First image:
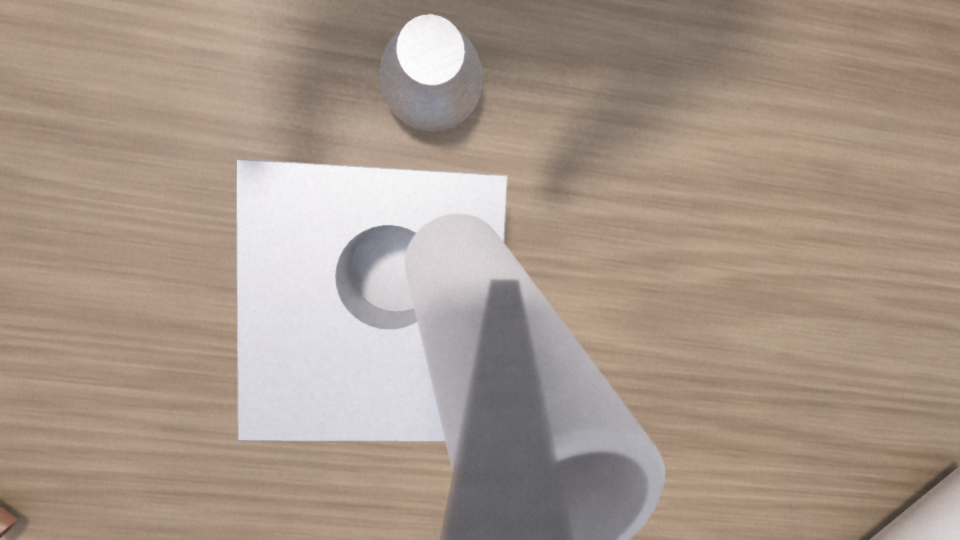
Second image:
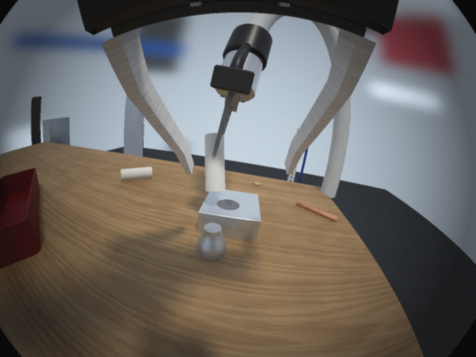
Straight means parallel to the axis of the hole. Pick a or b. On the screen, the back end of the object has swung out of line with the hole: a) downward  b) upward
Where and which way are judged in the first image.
a
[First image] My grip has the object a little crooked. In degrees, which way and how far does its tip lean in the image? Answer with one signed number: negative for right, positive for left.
9°
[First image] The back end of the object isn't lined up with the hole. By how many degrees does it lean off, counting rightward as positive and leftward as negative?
+9°
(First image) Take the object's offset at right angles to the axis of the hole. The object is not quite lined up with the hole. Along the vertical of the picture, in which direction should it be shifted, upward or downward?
Downward
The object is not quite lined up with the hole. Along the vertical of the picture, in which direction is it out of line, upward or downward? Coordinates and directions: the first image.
Upward
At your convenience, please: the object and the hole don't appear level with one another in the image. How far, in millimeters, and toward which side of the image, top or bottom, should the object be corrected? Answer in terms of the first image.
Toward the bottom, 6.6 mm
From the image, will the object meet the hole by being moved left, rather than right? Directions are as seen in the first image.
Yes
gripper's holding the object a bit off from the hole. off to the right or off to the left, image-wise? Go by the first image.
to the right
